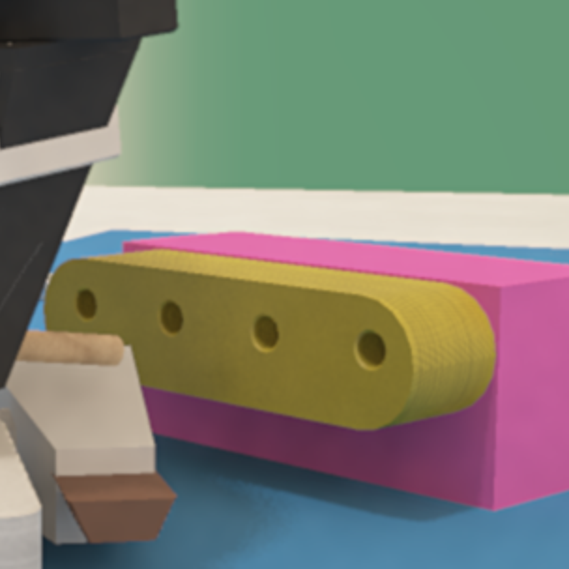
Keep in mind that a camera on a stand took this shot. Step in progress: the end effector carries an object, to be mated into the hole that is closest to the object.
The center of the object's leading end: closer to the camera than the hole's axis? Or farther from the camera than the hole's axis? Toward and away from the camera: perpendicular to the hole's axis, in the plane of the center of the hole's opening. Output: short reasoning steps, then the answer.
Tip at (114, 350), hole at (264, 333)
Gap along the axis ≈ 30.1 mm
Pushed straight in, it lands at (249, 330)
Its miss has a component of 14.3 px farther from the camera
Scale that way ≈ 4.49 px/mm
Offset = 14.3 / 4.49 = 3.2 mm
So: Farther
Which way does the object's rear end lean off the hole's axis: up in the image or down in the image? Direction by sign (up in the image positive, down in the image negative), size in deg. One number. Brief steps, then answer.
Tip at (114, 350)
10 mm back along its center line: (62, 347)
If it were straight, that would be at (65, 358)
The difference has a component of 10.7 px up in the image
At about 6.7 px/mm, that's 10.7 / 6.7 = 1.6 mm
Its rear end leans asin(1.6 / 10) = 9° that way, so its tip points down in the image
So: 9
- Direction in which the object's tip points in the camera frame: [0.80, 0.06, 0.60]
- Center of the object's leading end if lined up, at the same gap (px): (129, 353)
